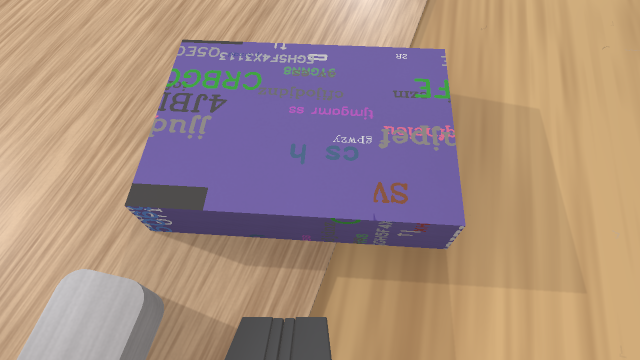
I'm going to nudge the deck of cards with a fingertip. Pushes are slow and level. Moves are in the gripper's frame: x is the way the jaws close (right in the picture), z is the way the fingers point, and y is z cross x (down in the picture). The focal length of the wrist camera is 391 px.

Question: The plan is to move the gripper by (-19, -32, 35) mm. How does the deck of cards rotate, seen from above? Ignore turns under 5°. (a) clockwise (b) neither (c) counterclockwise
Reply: a

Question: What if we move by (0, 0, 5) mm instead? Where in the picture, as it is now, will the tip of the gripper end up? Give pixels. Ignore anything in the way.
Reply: (287, 340)

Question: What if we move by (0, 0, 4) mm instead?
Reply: (287, 342)

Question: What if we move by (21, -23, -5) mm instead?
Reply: (378, 281)

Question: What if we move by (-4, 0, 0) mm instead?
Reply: (270, 354)
